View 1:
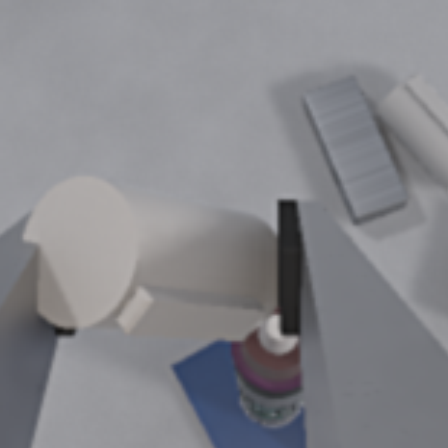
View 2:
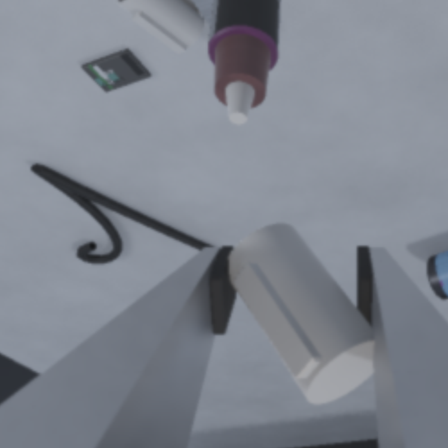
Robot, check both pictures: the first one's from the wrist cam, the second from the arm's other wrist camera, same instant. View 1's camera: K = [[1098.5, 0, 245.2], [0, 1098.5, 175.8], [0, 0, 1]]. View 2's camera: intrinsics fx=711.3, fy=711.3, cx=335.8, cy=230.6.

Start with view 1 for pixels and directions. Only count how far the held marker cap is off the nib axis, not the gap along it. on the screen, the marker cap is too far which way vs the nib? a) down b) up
b
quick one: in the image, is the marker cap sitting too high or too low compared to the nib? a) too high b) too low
a
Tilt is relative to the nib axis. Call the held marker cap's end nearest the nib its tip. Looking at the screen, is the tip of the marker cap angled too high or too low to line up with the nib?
Too high
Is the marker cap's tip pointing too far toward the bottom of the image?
No
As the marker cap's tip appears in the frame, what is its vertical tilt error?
Tip tilted up
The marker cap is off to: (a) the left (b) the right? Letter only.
a
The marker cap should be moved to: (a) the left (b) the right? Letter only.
b
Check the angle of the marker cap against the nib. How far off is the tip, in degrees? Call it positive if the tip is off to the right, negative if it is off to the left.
+31.6°
